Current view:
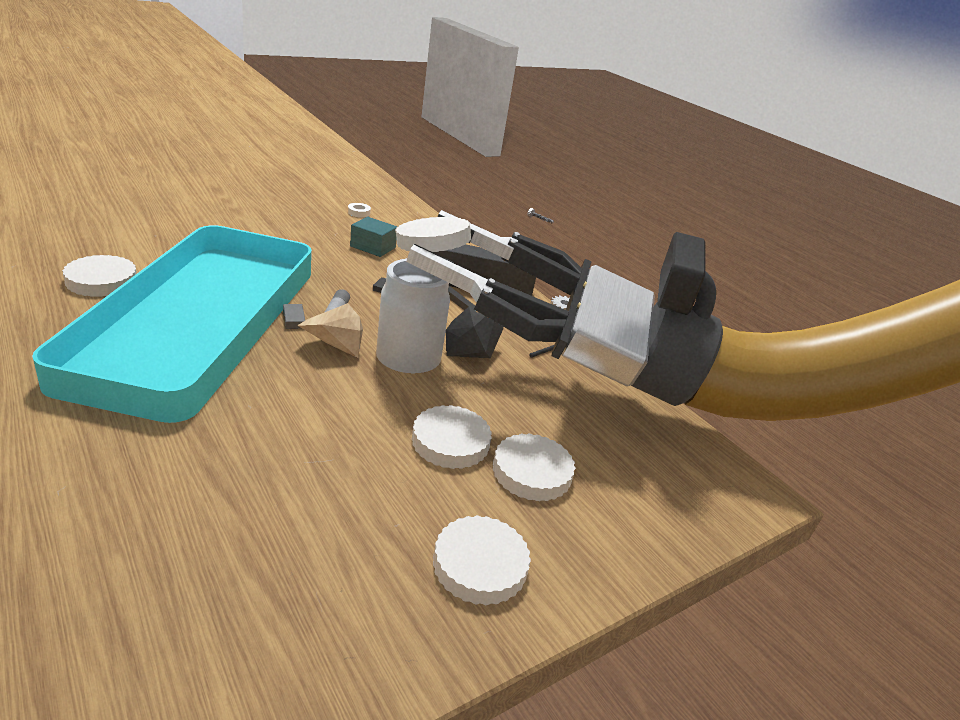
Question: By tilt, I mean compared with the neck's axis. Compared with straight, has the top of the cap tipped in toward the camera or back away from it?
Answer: It has tipped 8 degrees back away from the camera.

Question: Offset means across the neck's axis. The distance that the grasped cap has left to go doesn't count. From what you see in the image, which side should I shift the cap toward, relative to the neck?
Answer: The left

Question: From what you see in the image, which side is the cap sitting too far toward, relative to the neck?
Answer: The right

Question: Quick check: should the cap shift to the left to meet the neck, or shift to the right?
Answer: It should shift to the left.

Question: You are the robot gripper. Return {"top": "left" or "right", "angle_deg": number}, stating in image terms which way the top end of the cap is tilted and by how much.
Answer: {"top": "left", "angle_deg": 13}

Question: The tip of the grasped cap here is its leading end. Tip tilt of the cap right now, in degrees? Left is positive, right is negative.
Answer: -13°

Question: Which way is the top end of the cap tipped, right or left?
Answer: It's tipped left.
